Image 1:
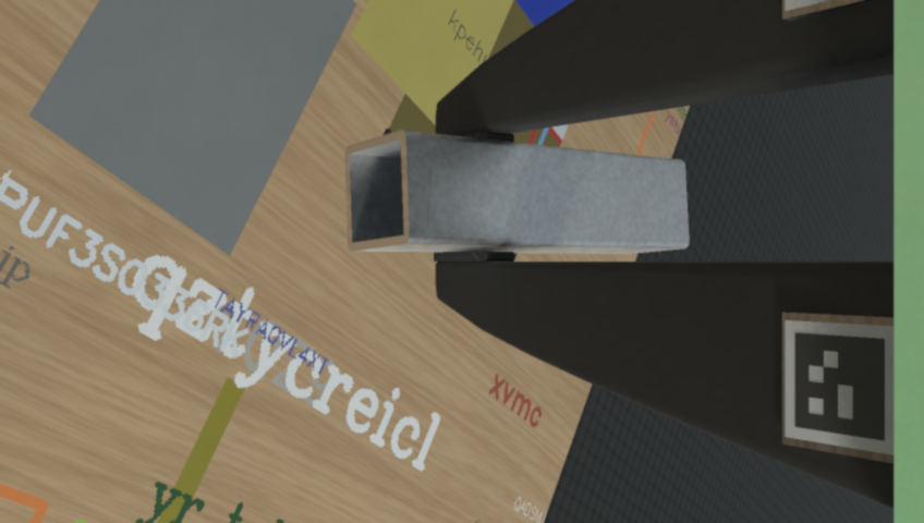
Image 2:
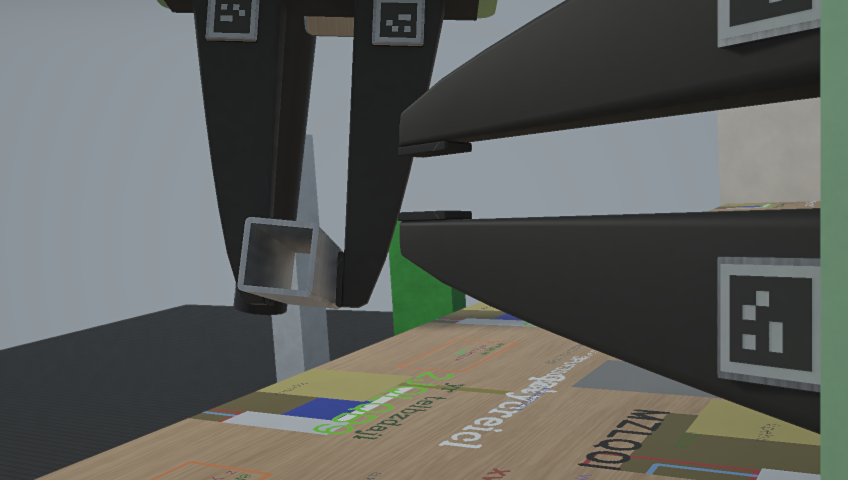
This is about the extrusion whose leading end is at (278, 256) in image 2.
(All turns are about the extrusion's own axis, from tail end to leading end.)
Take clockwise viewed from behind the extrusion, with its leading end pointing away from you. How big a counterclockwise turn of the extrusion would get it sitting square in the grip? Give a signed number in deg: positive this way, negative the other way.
-4

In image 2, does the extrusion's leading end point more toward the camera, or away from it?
toward

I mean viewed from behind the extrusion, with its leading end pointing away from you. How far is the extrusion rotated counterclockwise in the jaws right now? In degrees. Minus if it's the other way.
+4

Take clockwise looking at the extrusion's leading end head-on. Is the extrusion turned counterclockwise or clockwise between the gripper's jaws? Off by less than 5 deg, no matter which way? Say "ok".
ok
